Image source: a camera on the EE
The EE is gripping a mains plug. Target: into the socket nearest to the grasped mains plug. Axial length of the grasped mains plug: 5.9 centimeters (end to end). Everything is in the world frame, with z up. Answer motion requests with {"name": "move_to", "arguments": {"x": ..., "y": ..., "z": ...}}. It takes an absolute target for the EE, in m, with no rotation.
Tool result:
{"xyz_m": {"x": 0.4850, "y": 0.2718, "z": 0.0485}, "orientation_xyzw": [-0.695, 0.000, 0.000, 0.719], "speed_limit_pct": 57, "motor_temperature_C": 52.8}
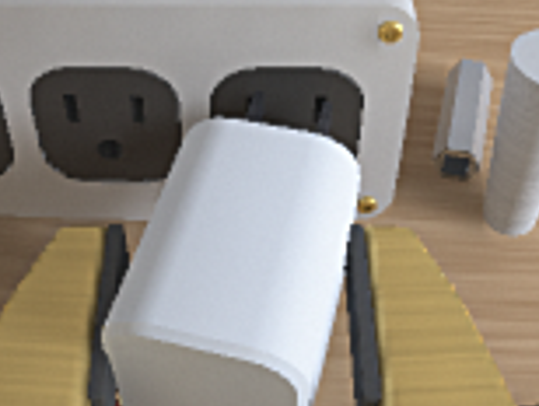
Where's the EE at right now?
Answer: {"x": 0.4850, "y": 0.2718, "z": 0.0485}
